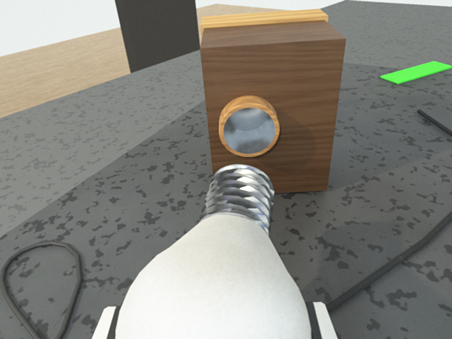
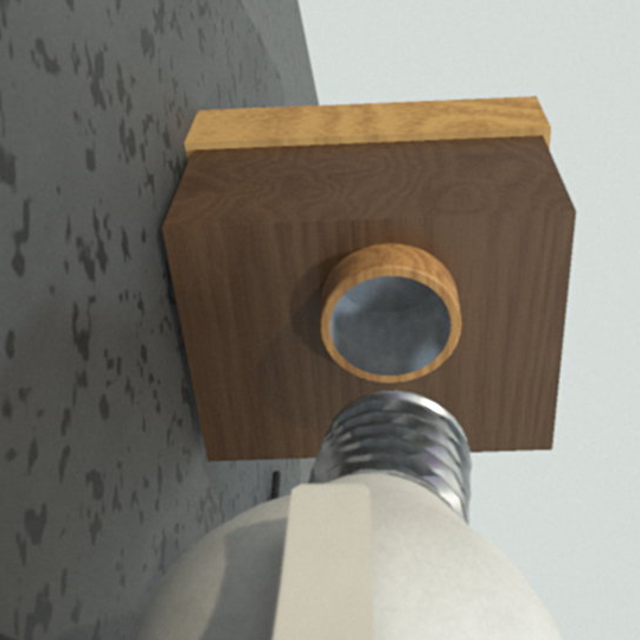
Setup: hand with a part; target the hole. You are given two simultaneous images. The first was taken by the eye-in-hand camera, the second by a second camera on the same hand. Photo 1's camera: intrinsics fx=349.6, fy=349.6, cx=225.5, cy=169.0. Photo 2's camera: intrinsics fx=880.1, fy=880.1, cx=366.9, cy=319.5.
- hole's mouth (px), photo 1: (249, 131)
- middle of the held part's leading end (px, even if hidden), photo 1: (242, 186)
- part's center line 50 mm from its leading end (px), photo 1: (219, 305)
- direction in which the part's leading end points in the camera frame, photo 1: [0.17, -0.66, 0.73]
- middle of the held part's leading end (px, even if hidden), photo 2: (396, 453)
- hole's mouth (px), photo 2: (390, 327)
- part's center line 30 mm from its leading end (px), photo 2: (374, 568)
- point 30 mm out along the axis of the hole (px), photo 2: (394, 417)
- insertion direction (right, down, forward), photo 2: [0.00, -0.56, 0.83]
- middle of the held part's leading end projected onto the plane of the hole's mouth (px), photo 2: (390, 306)
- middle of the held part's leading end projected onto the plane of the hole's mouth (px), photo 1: (238, 132)

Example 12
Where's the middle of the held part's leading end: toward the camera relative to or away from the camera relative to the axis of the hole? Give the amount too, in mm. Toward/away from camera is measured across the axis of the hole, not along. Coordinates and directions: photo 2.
toward, 5.6 mm

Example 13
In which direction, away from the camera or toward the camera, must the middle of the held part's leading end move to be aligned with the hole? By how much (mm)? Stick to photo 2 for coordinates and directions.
away, 5.6 mm

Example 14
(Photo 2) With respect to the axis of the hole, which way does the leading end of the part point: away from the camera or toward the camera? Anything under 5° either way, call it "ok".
away

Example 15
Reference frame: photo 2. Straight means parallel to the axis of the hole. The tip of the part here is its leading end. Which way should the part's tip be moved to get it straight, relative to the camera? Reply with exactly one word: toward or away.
toward

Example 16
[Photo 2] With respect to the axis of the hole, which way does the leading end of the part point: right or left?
right
